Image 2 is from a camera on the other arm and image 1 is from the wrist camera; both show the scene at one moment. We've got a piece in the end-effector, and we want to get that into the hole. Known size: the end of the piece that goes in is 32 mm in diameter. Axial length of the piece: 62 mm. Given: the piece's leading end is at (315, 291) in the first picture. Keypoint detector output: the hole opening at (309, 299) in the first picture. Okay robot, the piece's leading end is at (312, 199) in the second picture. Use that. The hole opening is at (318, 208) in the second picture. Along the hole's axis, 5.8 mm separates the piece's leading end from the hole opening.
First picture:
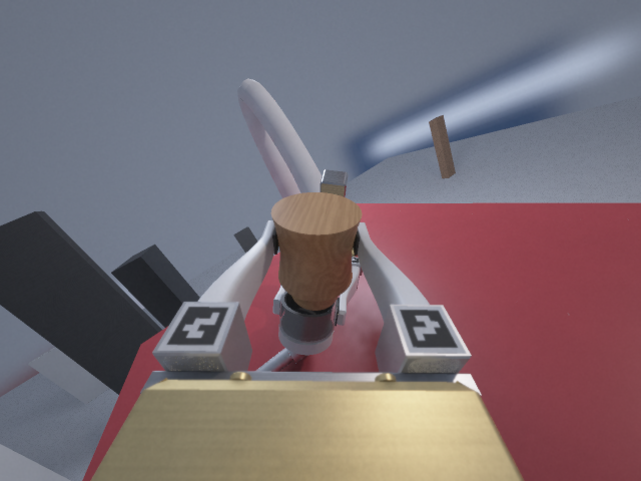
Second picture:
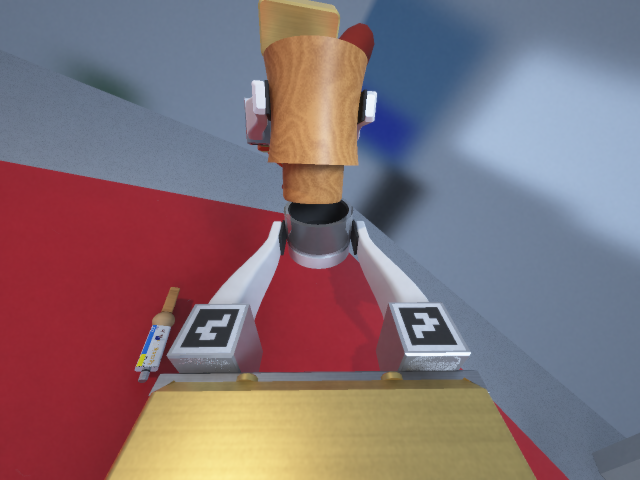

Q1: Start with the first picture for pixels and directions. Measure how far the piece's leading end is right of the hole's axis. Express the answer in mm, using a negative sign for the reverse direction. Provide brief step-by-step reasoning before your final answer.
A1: Tip at (315, 291), hole at (309, 299)
Gap along the axis ≈ 5.8 mm
Pushed straight in, it lands at (314, 299)
Its miss has a component of 4.7 px right
Scale that way ≈ 1.46 px/mm
Offset = 4.7 / 1.46 = 3.2 mm
Answer: 3.2
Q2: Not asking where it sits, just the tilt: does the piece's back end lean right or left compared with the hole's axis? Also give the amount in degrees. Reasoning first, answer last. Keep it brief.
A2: Tip at (315, 291)
50 mm back along its center line: (316, 229)
If it were straight, that would be at (323, 220)
The difference has a component of 5.9 px left
At about 1.72 px/mm, that's 5.9 / 1.72 = 3.4 mm
Its back end leans asin(3.4 / 50) = 4° that way, so its tip points right
Answer: Left, 4°
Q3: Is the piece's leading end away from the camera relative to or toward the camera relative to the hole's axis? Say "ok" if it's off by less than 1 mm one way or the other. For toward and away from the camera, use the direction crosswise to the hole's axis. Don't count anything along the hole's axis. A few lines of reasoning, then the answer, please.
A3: The first picture: tip at (315, 291), hole at (309, 299)
The second picture: tip at (312, 199), hole at (318, 208)
Let g be the gap along the axis, d the offset away from the first picture's camera, and s the offset to the right in the first picture
s ≈ 3.2 mm
In the first picture it looks 5.0 mm out along the axis: 0.85 g + 0.53 d - 0.01 s = 5.0
In the second picture it looks 4.8 mm out along the axis: 0.87 g - 0.48 d - 0.05 s = 4.8
Solving: g = 5.8 mm, d = 0.2 mm
Answer: ok
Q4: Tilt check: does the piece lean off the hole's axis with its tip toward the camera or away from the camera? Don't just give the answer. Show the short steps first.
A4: If it were straight, the piece would be seen about 60° from end-on
It's seen about 42° from end-on
Its back end leans 60 - 42 = 18° toward the camera, so its tip points away from the camera
Answer: Away
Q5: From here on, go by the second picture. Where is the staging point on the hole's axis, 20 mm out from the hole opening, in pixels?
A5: (318, 173)
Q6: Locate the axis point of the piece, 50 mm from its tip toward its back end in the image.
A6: (315, 93)
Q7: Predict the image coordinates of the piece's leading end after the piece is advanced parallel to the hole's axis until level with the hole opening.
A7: (312, 208)
